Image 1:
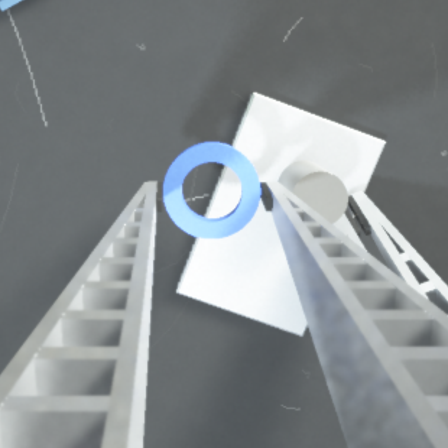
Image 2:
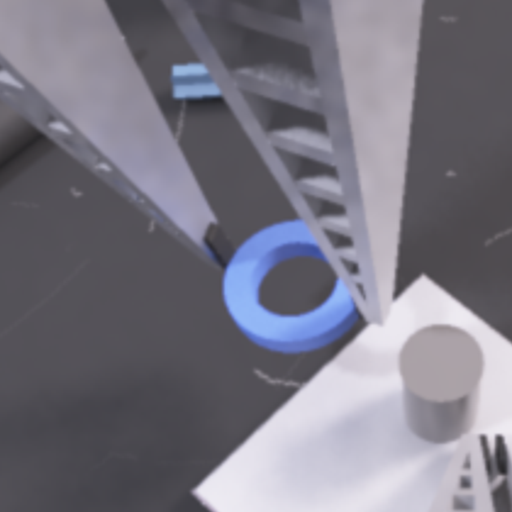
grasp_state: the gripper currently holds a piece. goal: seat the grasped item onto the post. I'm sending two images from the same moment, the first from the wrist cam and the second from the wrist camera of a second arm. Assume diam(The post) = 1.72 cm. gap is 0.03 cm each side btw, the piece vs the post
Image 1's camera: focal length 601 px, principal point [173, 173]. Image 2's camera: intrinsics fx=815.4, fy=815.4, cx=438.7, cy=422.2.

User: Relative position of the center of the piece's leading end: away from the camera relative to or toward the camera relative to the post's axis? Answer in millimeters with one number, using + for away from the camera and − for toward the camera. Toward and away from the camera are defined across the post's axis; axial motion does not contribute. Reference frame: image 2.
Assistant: 19.9
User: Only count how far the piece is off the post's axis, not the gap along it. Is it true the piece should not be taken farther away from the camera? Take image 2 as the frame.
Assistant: Yes
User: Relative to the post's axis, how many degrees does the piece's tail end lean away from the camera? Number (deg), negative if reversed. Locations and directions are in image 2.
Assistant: 2
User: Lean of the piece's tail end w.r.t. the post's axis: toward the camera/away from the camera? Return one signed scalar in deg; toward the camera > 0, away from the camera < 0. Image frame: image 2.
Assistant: -2
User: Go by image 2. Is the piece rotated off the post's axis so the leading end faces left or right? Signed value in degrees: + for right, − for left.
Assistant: 3
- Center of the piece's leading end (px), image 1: [211, 189]
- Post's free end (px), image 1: [319, 199]
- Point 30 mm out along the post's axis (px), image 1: [348, 224]
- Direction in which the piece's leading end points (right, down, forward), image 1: [0.06, -0.16, 0.99]
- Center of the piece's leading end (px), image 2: [299, 291]
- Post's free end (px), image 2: [441, 362]
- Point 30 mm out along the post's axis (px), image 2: [442, 281]
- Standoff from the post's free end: 1.1 mm
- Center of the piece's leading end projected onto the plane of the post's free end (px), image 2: [300, 294]
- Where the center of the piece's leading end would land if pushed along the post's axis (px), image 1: [211, 188]
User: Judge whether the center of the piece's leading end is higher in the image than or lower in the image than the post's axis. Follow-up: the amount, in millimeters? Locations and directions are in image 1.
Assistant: Higher, 3.5 mm
